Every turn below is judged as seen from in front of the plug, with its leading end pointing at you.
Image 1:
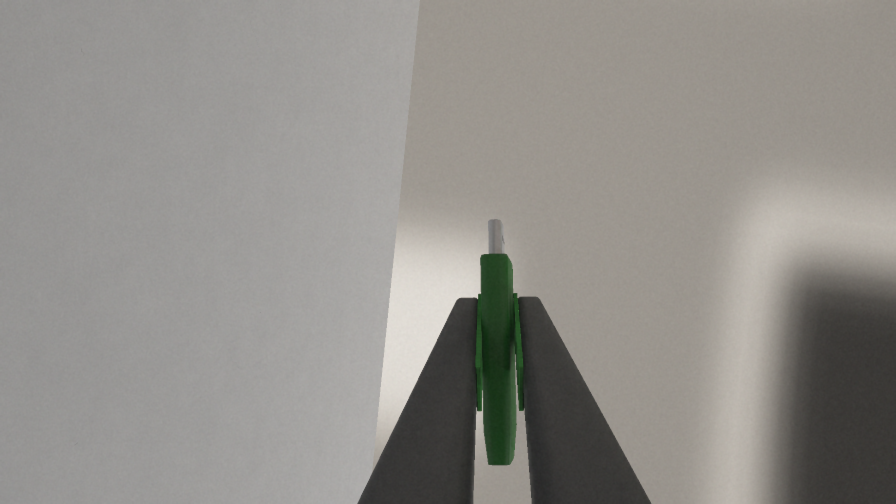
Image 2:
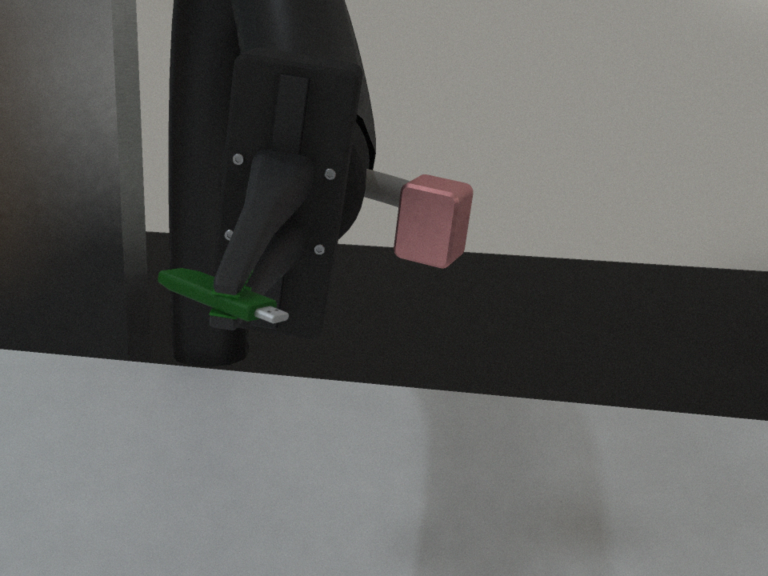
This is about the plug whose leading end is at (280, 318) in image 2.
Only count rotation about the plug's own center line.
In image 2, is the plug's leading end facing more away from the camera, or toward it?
Toward
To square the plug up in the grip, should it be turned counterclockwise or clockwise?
Counterclockwise
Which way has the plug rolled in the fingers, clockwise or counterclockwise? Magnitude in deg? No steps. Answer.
5° clockwise
